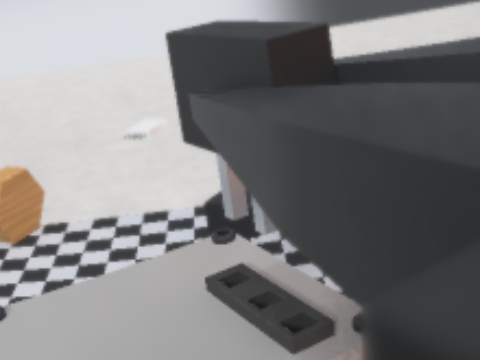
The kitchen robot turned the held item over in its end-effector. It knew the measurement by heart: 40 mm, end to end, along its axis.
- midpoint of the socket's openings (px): (265, 297)
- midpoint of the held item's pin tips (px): (268, 229)
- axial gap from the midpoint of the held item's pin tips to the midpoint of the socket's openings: 15.2 mm
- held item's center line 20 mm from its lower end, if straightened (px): (256, 134)
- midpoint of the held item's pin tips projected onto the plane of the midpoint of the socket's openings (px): (275, 295)
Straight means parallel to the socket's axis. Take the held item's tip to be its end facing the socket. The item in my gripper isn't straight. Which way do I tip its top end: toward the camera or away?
Toward the camera.
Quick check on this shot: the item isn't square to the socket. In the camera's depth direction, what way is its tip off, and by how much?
Toward the camera, 3°
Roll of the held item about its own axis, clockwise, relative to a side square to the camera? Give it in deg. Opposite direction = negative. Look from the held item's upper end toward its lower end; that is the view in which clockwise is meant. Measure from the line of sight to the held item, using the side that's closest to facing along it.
-31
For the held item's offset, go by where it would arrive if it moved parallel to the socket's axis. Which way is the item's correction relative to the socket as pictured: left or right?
Left
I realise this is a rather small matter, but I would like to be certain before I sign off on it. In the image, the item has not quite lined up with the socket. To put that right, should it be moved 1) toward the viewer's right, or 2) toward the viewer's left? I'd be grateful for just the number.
2
